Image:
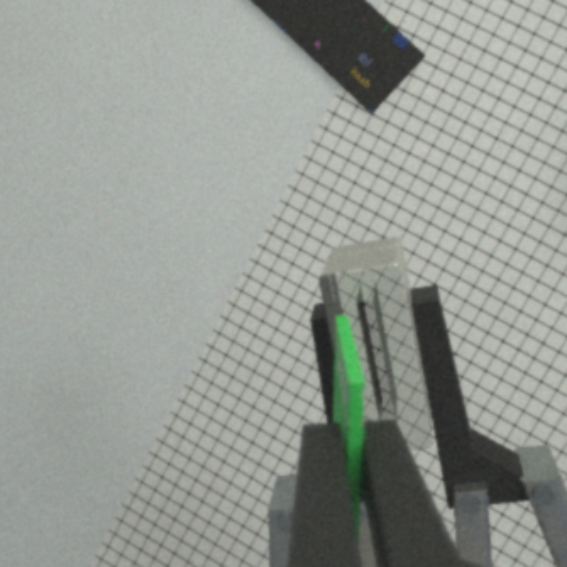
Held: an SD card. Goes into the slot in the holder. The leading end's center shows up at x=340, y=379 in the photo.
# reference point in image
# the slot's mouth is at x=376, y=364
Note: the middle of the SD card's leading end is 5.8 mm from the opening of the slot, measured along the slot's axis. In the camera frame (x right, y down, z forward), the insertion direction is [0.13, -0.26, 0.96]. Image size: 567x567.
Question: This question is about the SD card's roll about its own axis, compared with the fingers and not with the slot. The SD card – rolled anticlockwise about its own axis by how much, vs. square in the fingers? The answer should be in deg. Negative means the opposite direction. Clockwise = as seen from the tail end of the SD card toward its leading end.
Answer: -4
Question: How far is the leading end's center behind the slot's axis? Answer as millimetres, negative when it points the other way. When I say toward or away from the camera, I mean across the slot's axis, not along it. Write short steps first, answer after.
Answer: Leading end at x=340, y=379, slot at x=376, y=364
Gap along the axis ≈ 5.8 mm
Pushed straight in, it lands at x=342, y=367
Its miss has a component of 9.0 px away from the viewer
Scale that way ≈ 4.99 px/mm
Offset = 9.0 / 4.99 = 1.8 mm
Final answer: 1.8
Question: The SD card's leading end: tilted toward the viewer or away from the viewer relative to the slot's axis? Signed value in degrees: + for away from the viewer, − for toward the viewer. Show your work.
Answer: Leading end at x=340, y=379
30 mm back along its center line: x=353, y=456
If it were straight, that would be at x=321, y=463
The difference has a component of 11.3 px toward the viewer
At about 6.34 px/mm, that's 11.3 / 6.34 = 1.8 mm
Its tail end leans asin(1.8 / 30) = 3° that way, so its leading end points away from the viewer
Final answer: 3
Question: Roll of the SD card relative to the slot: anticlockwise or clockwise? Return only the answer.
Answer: clockwise
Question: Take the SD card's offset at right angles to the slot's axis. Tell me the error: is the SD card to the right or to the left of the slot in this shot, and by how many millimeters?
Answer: To the left, 6.1 millimeters
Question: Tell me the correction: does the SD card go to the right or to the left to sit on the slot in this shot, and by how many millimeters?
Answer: To the right, 6.1 millimeters
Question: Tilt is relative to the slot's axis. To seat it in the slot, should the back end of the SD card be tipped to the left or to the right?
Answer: left
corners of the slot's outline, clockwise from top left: x=356, y=302, x=372, y=299, x=396, y=424, x=380, y=426
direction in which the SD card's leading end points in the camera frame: [-0.02, -0.23, 0.97]
